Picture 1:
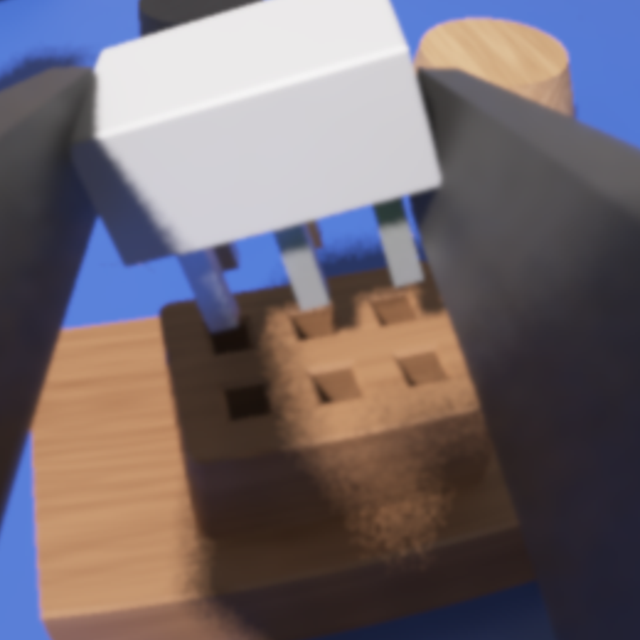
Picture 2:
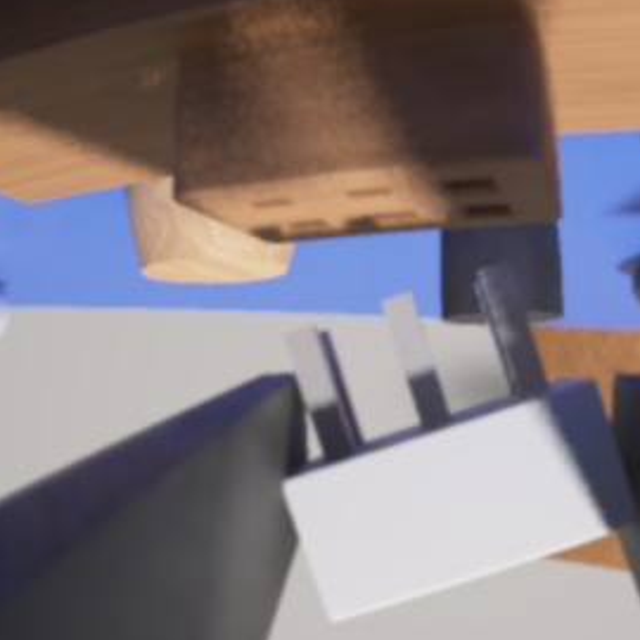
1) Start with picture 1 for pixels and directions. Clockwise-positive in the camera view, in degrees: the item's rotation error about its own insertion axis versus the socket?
11.5°
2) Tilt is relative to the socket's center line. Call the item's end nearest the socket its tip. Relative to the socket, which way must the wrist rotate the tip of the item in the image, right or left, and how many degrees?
Left, 16.4 degrees
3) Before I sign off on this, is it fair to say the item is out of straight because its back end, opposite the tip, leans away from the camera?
Yes
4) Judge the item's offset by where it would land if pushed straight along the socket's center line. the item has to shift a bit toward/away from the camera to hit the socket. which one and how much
toward, 4.0 mm
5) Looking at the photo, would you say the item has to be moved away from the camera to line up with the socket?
No
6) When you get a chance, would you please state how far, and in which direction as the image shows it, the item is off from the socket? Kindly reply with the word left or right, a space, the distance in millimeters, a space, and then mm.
left 2.0 mm
